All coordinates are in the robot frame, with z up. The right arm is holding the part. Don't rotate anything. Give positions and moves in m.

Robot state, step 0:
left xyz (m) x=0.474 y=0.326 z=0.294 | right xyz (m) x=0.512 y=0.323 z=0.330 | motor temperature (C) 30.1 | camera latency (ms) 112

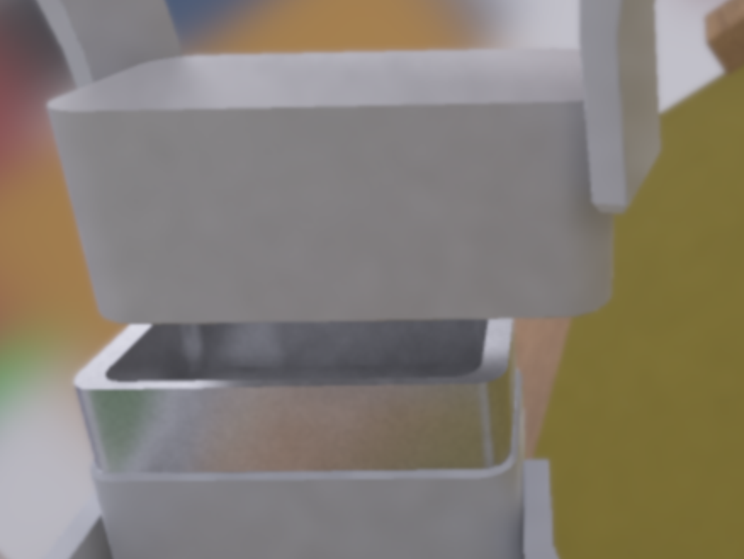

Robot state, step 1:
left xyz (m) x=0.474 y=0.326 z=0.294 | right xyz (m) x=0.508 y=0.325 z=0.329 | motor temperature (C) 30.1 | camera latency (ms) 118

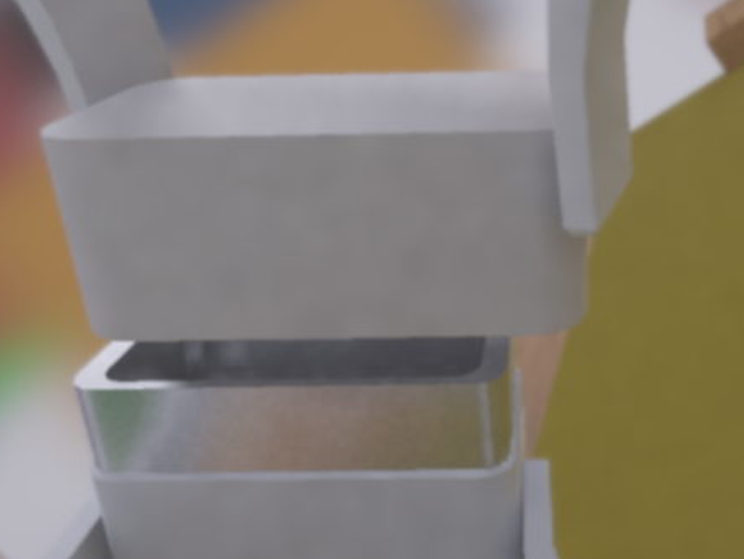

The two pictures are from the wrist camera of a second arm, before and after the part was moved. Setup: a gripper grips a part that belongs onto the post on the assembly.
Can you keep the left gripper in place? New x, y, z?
x=0.474 y=0.326 z=0.294
